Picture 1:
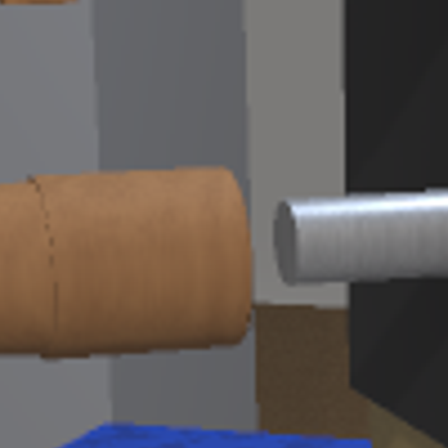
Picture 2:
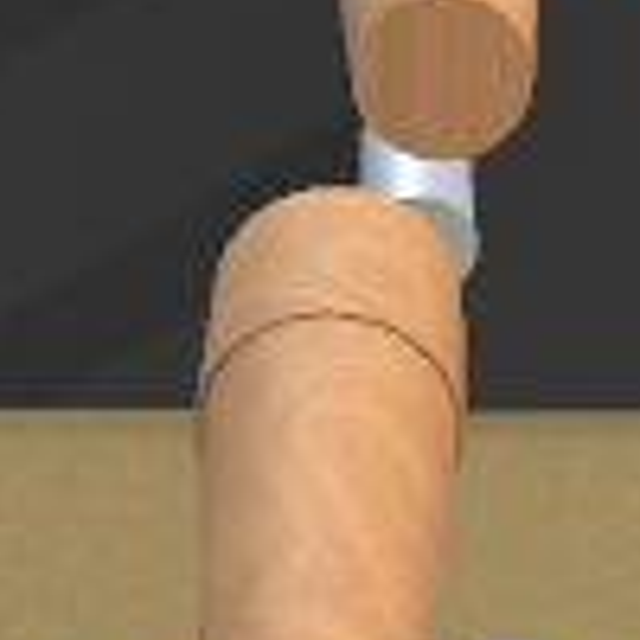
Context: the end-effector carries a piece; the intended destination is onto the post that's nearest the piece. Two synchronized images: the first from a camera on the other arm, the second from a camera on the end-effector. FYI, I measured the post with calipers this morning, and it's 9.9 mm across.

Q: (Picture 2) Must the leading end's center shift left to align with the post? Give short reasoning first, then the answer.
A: Leading end at (338, 297), post at (419, 248)
Gap along the axis ≈ 4.8 mm
Pushed straight on, it lands at (338, 272)
Its miss has a component of 80.2 px left
Scale that way ≈ 11.55 px/mm
Offset = 80.2 / 11.55 = 6.9 mm
Answer: no
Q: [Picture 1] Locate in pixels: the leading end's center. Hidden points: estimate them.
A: (230, 256)
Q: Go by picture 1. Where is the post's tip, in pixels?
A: (286, 242)
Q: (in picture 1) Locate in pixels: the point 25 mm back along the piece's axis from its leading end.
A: (19, 270)
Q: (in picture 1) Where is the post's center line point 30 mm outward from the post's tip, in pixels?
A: (29, 259)
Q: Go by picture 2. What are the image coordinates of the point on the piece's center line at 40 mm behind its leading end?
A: (321, 549)
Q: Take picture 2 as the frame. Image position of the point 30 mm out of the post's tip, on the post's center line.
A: (424, 420)
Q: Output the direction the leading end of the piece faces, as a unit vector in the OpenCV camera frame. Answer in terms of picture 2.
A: [0.05, -0.46, 0.89]
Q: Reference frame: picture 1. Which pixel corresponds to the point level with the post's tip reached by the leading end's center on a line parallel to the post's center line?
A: (269, 254)
